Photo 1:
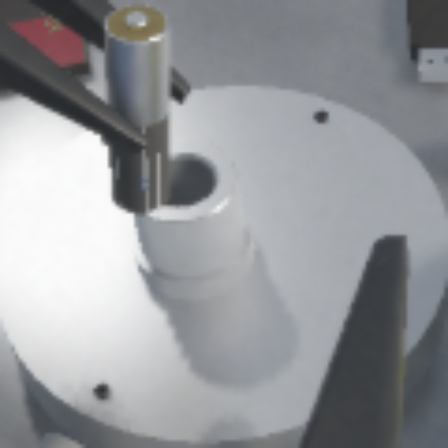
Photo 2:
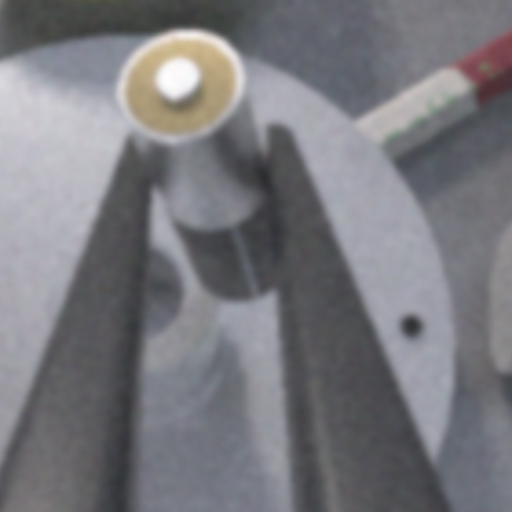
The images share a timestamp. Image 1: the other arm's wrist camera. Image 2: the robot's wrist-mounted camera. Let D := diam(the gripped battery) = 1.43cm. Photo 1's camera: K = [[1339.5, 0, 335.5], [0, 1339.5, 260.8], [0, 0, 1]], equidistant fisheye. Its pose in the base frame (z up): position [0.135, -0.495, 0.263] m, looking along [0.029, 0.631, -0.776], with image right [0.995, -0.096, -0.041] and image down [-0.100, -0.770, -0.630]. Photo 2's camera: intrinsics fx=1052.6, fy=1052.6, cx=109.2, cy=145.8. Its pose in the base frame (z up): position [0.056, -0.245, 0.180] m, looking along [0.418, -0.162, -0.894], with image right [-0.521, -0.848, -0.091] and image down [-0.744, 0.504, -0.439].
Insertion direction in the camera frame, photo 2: [0.09, 0.44, 0.89]
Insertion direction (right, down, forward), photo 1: [0.04, 0.63, 0.78]
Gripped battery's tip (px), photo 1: [140, 195]
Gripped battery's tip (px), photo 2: [240, 259]
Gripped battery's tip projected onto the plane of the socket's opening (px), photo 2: [238, 285]
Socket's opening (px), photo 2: [131, 290]
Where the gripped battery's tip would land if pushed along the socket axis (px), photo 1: [147, 228]
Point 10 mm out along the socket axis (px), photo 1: [176, 152]
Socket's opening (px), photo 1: [181, 180]
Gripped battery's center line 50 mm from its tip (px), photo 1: [136, 22]
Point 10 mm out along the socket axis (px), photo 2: [127, 270]
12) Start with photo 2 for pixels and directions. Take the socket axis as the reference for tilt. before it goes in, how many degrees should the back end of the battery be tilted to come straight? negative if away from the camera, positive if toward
+4°
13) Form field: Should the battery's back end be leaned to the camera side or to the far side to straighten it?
The back end should be leaned 4° to the camera side.
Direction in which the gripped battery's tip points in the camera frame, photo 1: [-0.08, 0.71, 0.70]
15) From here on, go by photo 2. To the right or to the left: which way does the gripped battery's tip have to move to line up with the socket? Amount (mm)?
Left, 17.2 mm
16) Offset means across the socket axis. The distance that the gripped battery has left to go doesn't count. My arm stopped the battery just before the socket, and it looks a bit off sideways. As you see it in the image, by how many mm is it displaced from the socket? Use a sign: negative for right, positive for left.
-17.2 mm
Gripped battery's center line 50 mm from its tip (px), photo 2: [179, 83]
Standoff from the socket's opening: 12.1 mm
